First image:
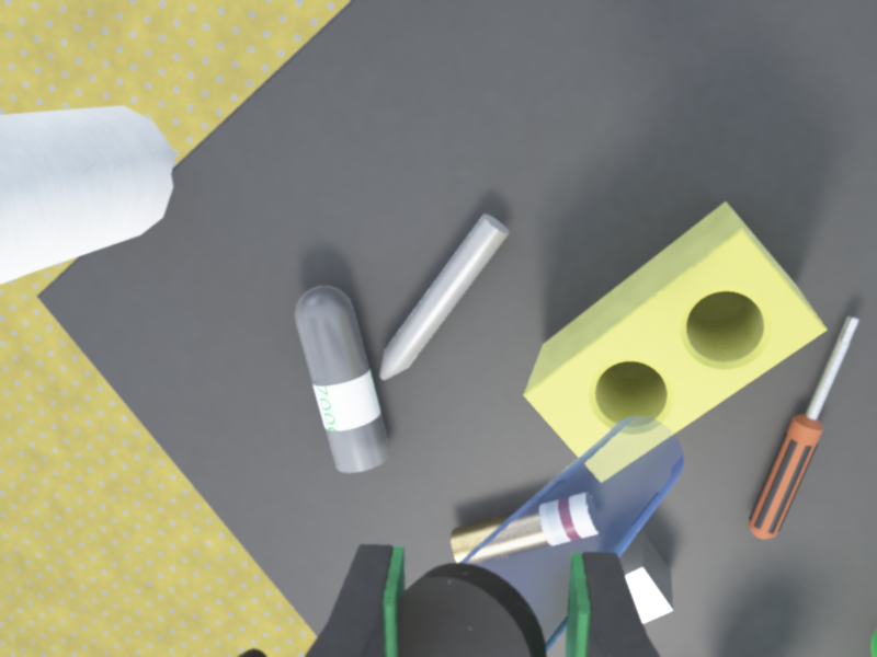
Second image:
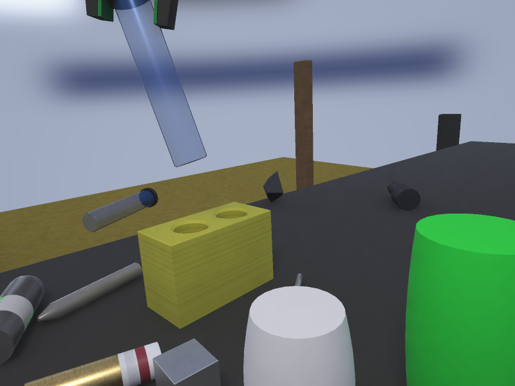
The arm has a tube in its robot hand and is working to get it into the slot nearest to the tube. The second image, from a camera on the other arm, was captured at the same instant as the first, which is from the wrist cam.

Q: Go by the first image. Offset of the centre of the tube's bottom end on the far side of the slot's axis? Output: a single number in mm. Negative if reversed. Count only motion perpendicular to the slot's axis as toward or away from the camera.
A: -0.2
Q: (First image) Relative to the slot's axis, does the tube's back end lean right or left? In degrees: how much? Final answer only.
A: Left, 16 deg
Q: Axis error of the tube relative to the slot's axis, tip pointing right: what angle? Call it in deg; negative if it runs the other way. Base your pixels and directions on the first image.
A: 16
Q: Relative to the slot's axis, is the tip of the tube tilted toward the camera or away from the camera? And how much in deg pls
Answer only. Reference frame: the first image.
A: Away, 6 deg
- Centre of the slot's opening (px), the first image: [630, 396]
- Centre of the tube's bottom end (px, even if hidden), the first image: [644, 453]
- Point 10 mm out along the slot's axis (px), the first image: [630, 407]
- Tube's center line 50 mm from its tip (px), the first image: [586, 515]
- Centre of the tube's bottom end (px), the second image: [191, 162]
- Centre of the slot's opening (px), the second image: [190, 226]
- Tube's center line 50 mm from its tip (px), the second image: [165, 91]
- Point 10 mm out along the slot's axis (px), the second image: [189, 213]
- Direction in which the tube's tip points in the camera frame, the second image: [0.32, 0.93, 0.16]
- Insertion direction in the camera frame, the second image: [0.05, 0.97, 0.25]
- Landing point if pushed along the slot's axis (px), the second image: [197, 225]
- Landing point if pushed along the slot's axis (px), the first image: [644, 396]
